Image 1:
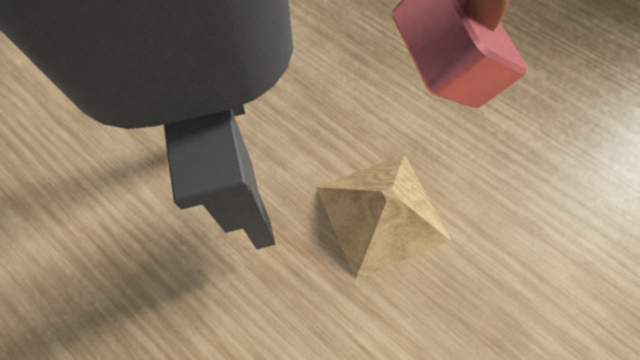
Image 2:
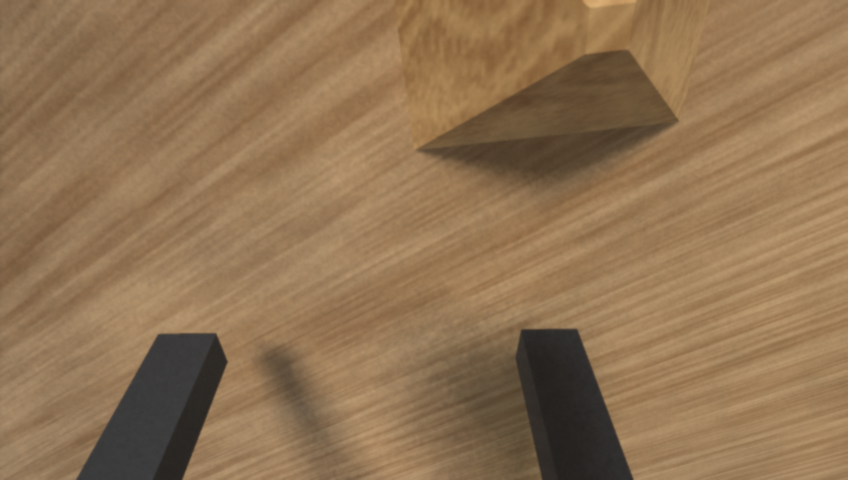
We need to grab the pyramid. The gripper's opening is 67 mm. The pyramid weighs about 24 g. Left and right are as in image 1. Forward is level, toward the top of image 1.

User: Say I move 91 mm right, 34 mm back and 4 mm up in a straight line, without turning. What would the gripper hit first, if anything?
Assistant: Nothing
